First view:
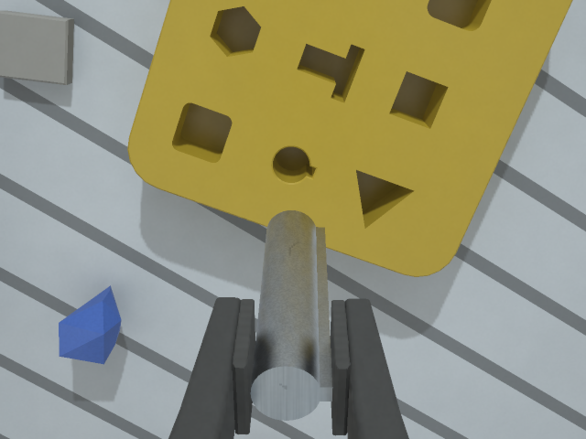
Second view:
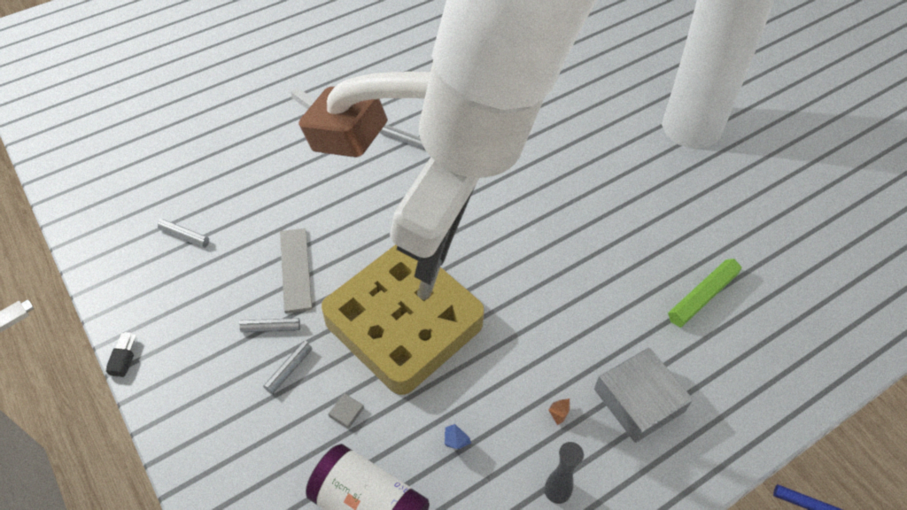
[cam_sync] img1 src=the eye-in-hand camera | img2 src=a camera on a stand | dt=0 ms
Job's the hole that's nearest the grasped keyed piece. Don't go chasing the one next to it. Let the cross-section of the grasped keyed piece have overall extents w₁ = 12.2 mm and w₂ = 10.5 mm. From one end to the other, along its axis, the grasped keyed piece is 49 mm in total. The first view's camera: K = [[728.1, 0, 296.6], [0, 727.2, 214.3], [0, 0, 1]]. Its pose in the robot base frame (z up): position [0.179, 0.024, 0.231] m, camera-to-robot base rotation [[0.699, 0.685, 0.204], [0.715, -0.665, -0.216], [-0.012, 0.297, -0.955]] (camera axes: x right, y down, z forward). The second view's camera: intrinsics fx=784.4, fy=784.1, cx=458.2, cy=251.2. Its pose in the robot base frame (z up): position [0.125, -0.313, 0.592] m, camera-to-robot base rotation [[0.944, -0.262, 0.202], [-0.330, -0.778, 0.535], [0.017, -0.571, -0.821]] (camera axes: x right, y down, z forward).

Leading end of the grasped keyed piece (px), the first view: (291, 232)
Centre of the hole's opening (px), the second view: (425, 334)
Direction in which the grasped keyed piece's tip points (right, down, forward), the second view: [-0.18, 0.50, 0.85]
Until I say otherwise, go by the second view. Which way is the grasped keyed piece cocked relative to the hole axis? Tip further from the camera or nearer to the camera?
Further
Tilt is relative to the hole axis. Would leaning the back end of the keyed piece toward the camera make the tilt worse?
Yes
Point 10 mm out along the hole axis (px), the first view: (290, 173)
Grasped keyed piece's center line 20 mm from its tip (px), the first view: (289, 285)
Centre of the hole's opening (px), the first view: (291, 165)
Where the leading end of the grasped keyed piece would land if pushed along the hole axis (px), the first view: (295, 164)
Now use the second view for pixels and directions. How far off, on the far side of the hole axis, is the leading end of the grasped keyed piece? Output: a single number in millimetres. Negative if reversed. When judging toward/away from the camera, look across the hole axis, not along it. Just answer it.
+1
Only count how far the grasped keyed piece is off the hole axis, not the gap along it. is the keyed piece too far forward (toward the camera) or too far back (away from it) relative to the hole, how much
too far back, 1 mm
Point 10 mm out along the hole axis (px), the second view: (424, 328)
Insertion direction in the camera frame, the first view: [0.01, -0.30, 0.95]
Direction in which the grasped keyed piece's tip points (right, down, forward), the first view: [0.01, -0.47, 0.88]
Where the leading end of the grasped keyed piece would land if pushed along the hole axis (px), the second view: (425, 333)
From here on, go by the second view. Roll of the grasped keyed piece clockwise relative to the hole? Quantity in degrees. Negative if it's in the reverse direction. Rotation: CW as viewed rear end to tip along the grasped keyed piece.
-20
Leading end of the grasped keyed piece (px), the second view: (424, 293)
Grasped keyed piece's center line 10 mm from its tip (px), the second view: (426, 287)
